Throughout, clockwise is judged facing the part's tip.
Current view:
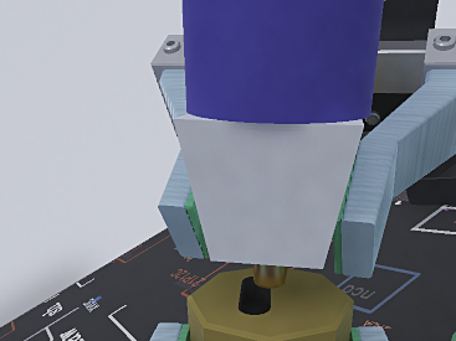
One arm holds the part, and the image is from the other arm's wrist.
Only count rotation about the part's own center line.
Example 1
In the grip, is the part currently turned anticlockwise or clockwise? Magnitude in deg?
clockwise, 9.1°

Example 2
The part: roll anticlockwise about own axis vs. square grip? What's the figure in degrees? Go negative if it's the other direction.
-9.1
